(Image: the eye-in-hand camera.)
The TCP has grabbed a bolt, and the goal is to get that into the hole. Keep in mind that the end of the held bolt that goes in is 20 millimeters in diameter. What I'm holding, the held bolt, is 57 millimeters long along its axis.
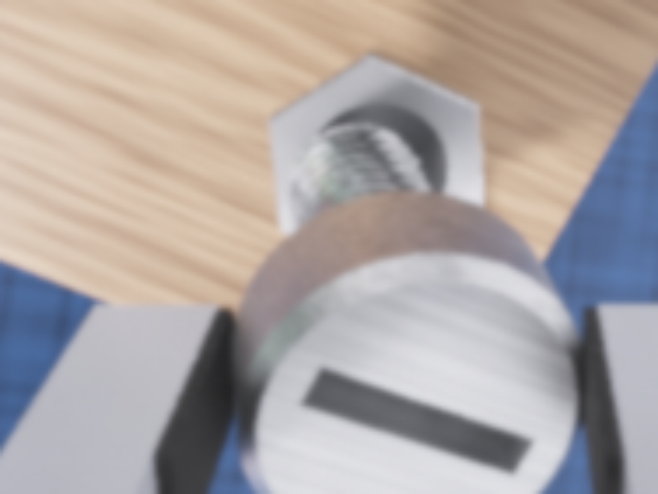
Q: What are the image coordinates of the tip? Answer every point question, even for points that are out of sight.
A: (354, 182)

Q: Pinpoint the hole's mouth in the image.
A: (377, 170)

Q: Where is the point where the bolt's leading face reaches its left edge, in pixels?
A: (292, 183)

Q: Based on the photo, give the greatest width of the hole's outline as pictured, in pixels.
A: 142

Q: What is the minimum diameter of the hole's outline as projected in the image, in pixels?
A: 130

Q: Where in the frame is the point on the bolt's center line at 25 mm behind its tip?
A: (378, 267)

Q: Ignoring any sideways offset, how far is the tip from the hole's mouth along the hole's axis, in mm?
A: 2.6 mm

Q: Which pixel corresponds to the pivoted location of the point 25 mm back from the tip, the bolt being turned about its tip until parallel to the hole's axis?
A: (347, 261)

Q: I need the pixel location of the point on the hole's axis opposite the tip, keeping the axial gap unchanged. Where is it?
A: (377, 177)

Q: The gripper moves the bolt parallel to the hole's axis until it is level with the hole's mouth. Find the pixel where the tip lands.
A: (355, 175)

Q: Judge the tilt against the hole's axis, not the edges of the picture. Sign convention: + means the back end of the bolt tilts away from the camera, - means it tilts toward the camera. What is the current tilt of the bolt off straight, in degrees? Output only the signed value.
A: +2

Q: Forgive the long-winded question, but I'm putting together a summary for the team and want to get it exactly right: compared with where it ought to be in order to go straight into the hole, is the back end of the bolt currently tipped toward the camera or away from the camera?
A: Away

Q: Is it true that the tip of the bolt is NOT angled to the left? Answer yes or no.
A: no

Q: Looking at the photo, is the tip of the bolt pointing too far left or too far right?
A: It's pointing too far left.
